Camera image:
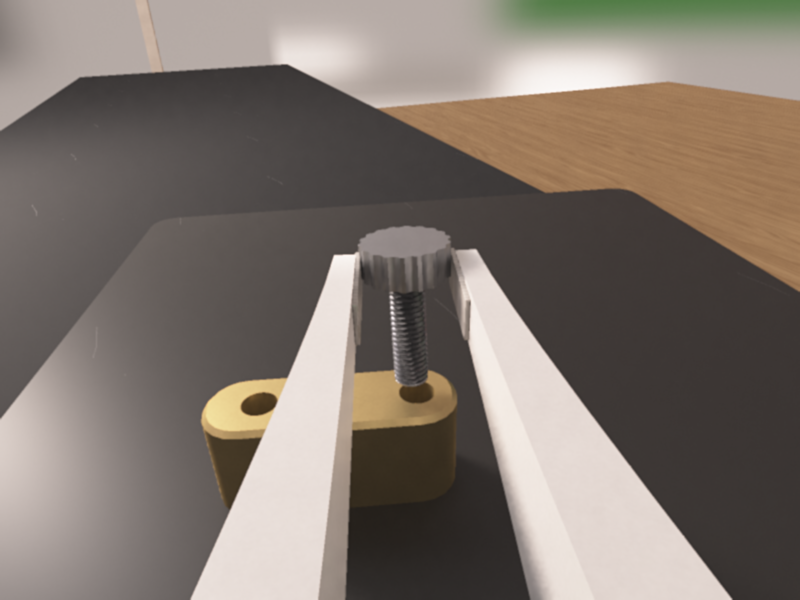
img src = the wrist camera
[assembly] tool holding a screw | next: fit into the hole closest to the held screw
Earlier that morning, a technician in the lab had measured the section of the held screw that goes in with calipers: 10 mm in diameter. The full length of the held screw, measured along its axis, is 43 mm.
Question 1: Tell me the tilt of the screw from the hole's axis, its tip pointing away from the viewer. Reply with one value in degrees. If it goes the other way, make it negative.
-3
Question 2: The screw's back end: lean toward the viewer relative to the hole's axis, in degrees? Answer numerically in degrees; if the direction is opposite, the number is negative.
-3
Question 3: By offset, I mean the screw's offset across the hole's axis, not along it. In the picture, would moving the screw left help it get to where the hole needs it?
No
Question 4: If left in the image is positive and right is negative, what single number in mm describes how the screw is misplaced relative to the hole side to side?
+1 mm
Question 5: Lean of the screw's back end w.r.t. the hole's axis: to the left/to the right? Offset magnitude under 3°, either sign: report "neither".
neither
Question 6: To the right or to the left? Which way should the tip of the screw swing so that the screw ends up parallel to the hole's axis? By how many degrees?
left, 1°
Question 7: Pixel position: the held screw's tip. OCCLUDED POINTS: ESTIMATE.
(411, 377)
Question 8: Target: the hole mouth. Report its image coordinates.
(416, 392)
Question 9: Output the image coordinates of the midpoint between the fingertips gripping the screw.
(405, 267)
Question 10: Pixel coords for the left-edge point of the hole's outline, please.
(398, 392)
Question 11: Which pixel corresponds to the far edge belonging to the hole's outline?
(416, 380)
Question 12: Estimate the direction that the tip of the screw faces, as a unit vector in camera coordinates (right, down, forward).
[0.05, 0.90, 0.44]
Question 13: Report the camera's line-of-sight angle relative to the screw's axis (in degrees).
56°
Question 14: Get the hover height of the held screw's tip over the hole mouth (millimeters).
5 mm
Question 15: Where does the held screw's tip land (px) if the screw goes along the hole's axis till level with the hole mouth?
(411, 391)
